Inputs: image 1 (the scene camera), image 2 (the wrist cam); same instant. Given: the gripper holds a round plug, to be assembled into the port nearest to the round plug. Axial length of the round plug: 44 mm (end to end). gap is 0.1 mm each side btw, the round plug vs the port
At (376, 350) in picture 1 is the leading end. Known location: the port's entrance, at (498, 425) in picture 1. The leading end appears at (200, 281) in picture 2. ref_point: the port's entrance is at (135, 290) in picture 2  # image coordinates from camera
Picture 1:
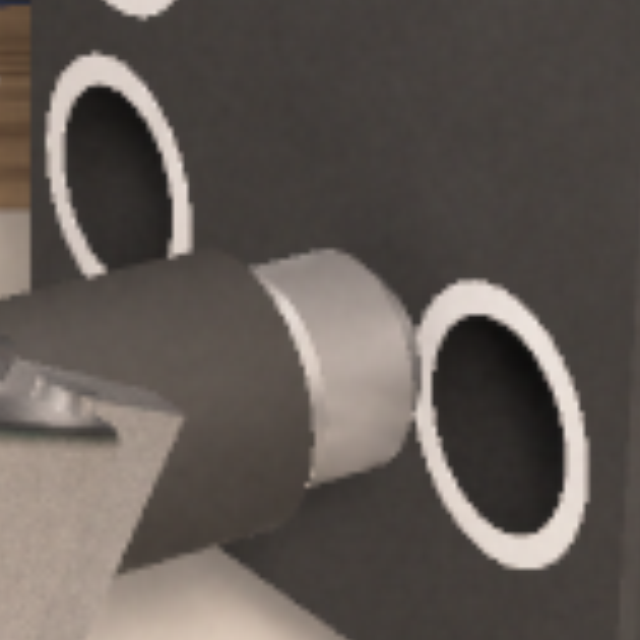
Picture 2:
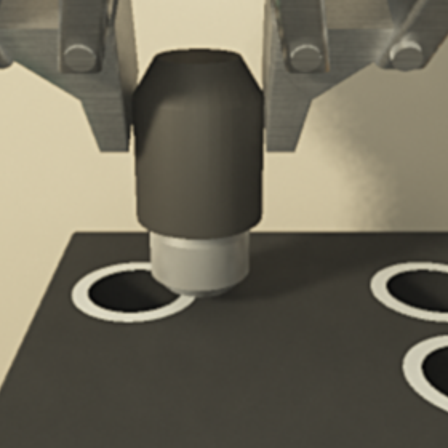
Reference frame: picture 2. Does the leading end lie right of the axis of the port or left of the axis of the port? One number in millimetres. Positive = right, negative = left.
13
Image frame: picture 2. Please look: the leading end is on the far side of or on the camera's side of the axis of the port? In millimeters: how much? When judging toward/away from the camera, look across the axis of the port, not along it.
Camera's side, 4 mm
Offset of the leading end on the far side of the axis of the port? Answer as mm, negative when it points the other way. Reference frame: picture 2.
-4
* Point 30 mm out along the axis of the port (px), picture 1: (181, 518)
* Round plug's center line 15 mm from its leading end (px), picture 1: (221, 393)
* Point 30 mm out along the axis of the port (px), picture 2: (129, 145)
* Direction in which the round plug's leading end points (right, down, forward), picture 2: [0.00, 0.95, 0.33]
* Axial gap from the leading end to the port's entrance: 3 mm
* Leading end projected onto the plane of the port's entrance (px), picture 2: (200, 296)
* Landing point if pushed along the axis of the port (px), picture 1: (409, 342)
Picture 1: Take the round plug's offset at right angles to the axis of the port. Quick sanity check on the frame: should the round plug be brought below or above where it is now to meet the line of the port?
Below
